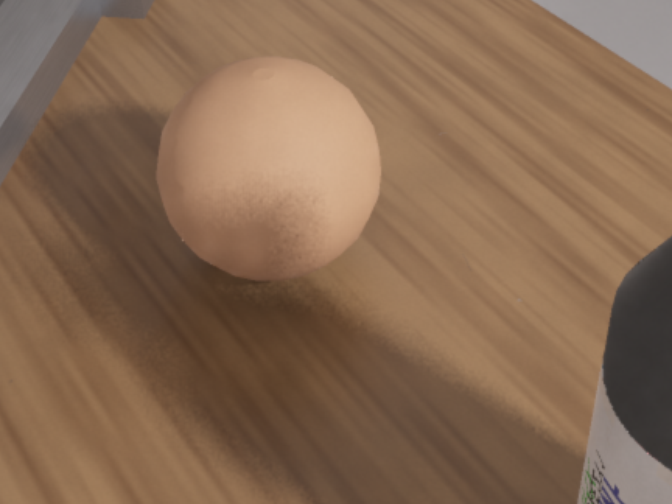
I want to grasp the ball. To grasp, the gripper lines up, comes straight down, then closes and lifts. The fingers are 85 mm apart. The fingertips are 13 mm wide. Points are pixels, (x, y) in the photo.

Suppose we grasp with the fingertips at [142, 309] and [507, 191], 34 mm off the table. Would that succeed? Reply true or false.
false
